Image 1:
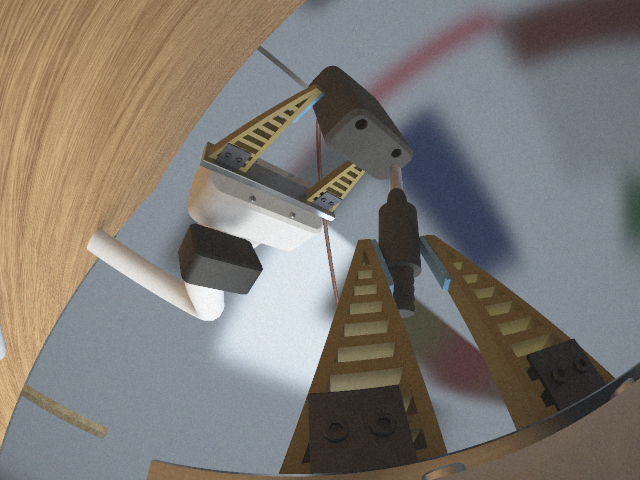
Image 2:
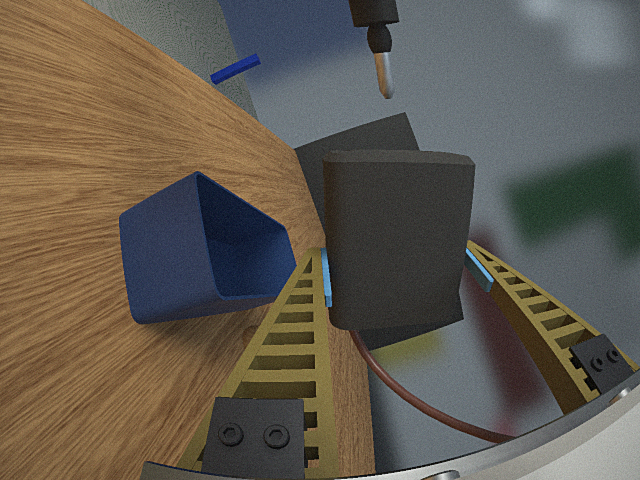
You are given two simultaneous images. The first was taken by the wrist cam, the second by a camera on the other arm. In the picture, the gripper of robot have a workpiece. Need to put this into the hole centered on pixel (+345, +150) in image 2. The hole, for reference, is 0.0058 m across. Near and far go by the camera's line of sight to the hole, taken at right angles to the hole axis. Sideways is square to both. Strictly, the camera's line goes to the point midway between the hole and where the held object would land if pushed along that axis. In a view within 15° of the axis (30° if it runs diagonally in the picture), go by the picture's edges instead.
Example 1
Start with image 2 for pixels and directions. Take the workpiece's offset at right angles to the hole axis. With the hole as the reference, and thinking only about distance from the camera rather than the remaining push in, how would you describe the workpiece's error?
Further from the camera than the target
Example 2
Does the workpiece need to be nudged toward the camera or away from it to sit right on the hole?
Toward it
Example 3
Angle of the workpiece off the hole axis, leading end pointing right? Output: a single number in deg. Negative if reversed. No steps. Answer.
7
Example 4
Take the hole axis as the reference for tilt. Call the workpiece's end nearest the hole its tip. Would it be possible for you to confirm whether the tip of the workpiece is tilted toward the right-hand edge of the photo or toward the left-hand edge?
It is tilted toward the right-hand edge.
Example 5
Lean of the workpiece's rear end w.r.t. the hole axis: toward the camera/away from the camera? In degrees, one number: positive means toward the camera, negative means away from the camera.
16
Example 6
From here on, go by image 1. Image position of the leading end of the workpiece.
x=394, y=165
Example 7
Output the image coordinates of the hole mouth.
x=361, y=124
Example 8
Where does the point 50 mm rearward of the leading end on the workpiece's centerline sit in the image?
x=399, y=266
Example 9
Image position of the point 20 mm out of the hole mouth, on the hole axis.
x=375, y=150
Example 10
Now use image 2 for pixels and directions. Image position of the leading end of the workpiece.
x=388, y=98
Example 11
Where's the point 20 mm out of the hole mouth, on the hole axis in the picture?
x=344, y=93
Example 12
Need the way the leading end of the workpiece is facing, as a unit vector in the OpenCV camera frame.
[0.20, 0.79, 0.59]
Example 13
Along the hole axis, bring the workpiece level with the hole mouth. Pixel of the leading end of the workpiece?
x=389, y=150
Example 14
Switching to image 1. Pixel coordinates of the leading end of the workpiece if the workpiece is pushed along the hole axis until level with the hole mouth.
x=381, y=141
